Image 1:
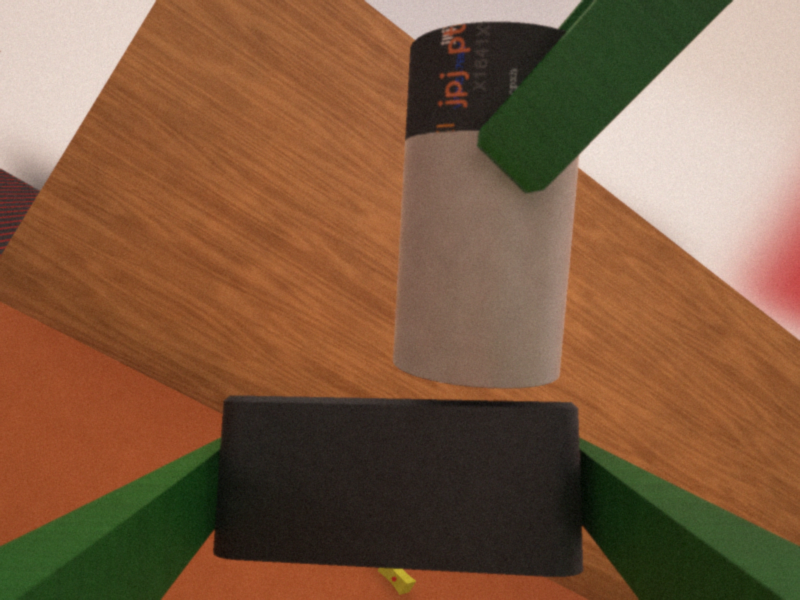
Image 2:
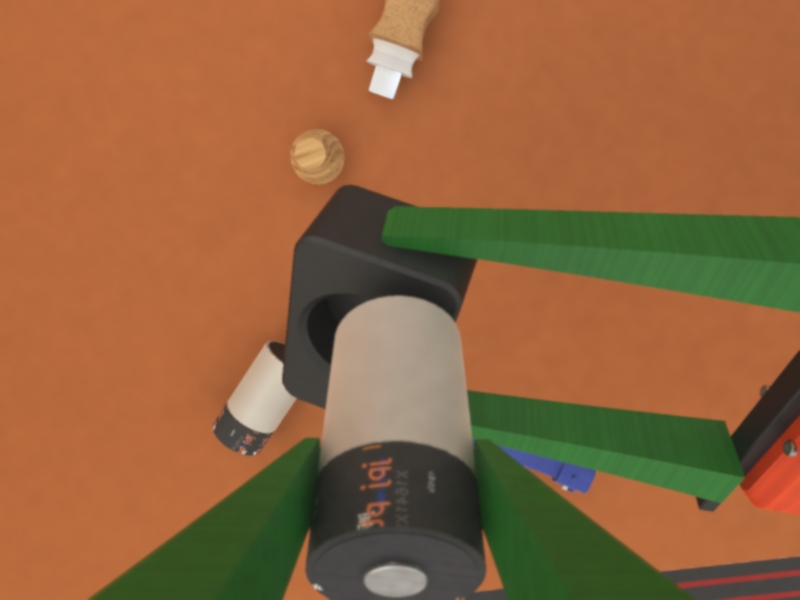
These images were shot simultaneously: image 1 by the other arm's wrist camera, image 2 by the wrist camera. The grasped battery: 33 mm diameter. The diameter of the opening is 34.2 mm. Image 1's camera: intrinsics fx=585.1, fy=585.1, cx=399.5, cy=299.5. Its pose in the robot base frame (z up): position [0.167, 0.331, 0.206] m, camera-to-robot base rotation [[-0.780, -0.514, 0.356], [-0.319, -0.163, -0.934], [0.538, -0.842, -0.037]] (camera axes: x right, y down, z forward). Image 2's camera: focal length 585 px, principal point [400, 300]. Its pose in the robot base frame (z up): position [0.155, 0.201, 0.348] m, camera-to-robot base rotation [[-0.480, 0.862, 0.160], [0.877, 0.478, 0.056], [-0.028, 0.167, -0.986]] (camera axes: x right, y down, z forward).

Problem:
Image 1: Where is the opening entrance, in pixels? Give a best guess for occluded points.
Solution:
[413, 398]
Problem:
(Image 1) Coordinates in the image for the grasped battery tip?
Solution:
[474, 367]
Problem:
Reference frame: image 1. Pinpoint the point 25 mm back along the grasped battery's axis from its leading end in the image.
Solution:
[483, 242]
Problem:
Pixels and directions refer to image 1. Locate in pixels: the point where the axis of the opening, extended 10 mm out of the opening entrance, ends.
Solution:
[414, 353]
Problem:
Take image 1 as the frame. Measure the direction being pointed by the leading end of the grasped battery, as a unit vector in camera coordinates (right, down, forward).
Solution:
[-0.06, 0.99, 0.12]
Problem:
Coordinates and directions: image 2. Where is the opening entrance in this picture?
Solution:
[359, 345]
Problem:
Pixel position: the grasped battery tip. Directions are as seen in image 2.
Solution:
[397, 343]
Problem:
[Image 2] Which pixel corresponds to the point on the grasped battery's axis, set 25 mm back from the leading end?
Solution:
[397, 419]
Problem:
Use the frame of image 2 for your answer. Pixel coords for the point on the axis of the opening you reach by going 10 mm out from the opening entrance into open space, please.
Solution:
[346, 370]
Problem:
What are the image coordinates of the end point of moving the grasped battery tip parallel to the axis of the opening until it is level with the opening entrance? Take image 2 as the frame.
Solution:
[404, 327]
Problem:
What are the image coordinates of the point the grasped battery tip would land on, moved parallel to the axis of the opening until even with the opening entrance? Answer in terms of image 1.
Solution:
[474, 400]
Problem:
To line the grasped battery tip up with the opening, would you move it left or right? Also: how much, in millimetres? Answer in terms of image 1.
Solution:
12.7 mm left
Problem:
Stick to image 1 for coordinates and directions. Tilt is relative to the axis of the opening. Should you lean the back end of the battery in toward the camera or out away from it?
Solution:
away
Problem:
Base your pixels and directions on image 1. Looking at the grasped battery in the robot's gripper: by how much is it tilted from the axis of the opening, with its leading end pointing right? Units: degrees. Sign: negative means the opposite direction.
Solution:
-3
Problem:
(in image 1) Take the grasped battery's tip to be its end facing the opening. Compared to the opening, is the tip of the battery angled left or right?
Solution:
Left.
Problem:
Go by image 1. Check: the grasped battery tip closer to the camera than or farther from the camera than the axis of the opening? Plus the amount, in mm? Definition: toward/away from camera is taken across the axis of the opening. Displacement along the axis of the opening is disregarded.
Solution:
11.7 mm closer
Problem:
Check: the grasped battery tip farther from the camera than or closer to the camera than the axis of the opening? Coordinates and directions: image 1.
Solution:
Closer
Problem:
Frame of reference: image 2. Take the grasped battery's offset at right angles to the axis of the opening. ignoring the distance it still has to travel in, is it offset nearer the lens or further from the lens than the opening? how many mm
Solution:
nearer the lens, 14.5 mm
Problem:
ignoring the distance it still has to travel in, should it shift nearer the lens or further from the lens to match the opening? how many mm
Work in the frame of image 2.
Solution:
further from the lens, 14.5 mm
